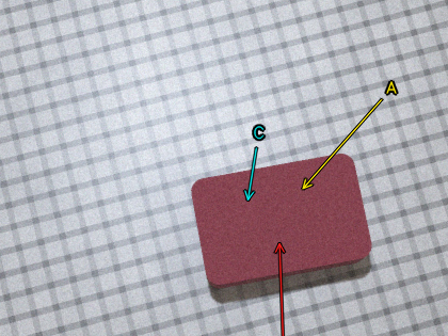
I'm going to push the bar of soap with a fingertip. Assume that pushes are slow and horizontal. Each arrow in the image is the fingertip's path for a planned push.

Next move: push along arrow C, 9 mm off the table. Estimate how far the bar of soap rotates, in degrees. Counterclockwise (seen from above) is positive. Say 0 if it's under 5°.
20
